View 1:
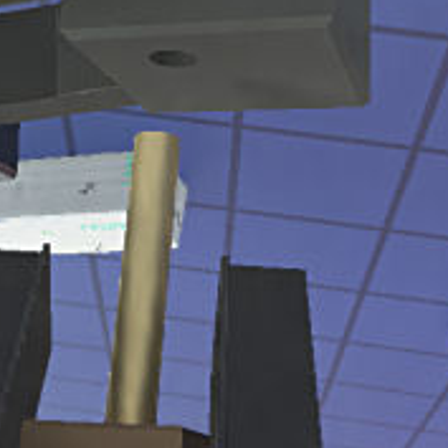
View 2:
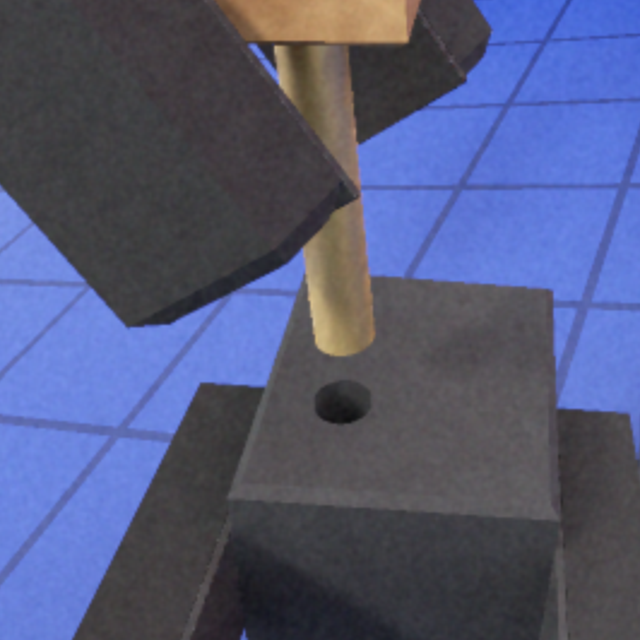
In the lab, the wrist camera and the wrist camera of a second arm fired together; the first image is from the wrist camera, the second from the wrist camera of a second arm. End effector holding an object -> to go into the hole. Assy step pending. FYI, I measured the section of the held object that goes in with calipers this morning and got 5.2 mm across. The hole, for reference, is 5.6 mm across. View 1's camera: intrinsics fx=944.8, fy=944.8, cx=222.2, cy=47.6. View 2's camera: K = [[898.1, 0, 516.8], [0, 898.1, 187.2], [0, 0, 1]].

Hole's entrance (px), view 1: (172, 59)
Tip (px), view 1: (157, 139)
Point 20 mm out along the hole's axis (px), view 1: (157, 230)
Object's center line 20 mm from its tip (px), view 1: (140, 319)
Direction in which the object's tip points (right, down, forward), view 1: [0.06, -0.90, 0.44]
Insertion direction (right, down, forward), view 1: [0.06, -0.93, 0.37]
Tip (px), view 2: (345, 335)
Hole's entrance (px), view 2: (343, 401)
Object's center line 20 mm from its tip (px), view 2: (321, 136)
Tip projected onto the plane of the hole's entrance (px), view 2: (346, 411)
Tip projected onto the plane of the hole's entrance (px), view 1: (164, 61)

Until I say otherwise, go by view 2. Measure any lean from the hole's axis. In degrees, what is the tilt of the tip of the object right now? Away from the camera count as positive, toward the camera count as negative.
-2.0°

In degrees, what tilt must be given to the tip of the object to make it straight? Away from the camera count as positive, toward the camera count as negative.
+2.0°

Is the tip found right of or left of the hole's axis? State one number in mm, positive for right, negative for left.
0.3

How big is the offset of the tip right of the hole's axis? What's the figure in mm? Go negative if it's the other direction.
0.3

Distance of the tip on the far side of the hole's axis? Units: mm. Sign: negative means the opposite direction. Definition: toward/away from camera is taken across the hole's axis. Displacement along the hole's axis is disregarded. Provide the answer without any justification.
-1.2
